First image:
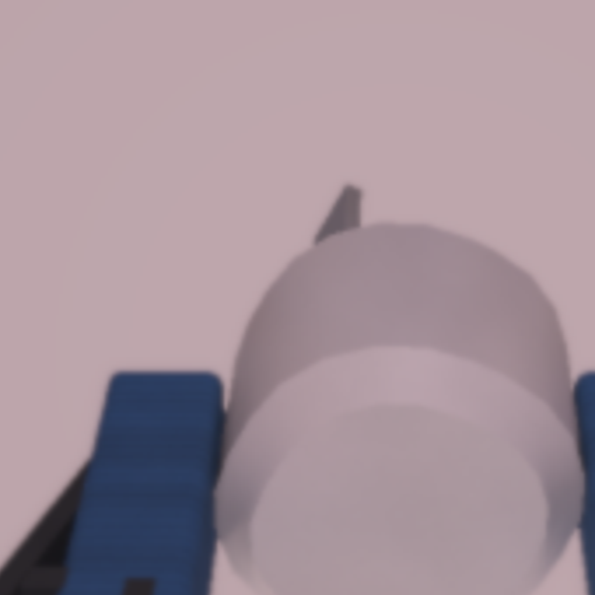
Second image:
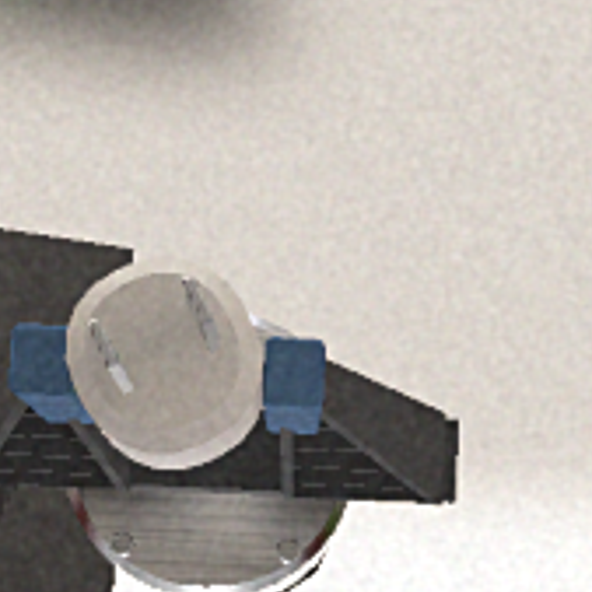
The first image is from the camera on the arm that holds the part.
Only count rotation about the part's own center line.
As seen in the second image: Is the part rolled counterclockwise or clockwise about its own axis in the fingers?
Counterclockwise
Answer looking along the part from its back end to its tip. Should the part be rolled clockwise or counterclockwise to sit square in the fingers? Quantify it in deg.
Counterclockwise, 28°
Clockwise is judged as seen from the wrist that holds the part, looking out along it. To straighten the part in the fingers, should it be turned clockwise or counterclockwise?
Counterclockwise
